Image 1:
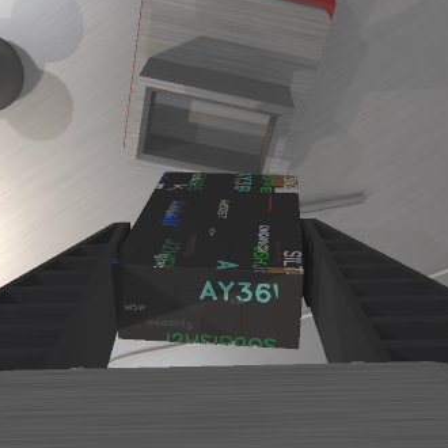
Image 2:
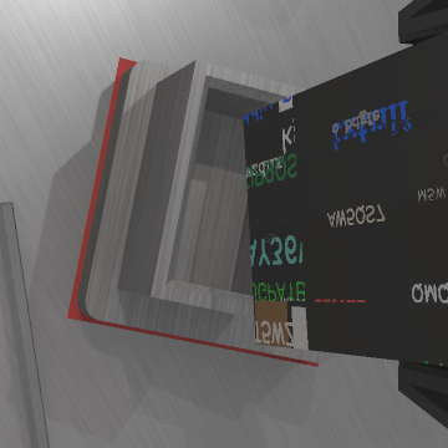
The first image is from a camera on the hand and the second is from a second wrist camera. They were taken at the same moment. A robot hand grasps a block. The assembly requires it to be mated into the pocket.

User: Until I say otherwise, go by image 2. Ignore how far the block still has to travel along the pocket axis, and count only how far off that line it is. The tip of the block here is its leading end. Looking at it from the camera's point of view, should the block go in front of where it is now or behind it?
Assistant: behind
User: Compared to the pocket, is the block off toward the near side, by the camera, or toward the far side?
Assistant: Toward the near side, 8.0 mm.
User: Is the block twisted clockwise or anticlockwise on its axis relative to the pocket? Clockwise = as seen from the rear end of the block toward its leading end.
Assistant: anticlockwise
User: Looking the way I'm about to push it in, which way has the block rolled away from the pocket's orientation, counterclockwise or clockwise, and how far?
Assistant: Counterclockwise, 12°.
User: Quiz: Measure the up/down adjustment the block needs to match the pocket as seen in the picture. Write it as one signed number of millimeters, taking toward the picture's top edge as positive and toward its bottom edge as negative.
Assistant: +8.1 mm
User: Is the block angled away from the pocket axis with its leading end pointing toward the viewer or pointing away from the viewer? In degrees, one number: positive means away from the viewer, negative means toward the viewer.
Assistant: -6
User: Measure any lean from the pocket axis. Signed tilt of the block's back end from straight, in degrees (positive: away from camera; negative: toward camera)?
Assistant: +6°
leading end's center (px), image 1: [230, 202]
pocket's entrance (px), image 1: [208, 137]
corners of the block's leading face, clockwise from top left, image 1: [165, 171], [297, 175], [294, 232], [167, 227]
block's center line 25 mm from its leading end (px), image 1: [222, 236]
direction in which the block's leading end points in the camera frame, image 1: [0.11, -0.42, 0.90]
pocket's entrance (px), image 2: [242, 192]
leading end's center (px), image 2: [295, 228]
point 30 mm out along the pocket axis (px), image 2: [311, 183]
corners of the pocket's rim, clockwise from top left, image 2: [211, 85], [306, 110], [272, 300], [175, 279]
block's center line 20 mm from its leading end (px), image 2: [371, 217]
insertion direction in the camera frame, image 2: [-0.20, 0.05, 0.98]
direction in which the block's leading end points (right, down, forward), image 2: [-0.29, 0.12, 0.95]
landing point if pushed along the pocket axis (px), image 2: [213, 230]
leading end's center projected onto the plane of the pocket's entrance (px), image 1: [231, 156]
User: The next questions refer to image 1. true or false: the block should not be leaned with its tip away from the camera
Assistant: true
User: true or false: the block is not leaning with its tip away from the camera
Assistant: false
